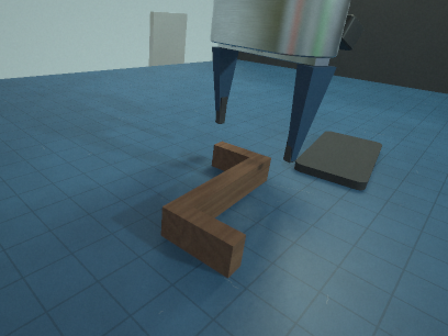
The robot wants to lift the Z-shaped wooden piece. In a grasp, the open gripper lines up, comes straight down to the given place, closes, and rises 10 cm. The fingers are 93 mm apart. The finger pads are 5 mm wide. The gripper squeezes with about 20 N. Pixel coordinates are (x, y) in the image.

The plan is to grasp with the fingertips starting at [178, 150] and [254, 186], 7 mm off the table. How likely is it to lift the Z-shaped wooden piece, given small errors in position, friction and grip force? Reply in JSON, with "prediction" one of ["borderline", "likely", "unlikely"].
{"prediction": "borderline"}
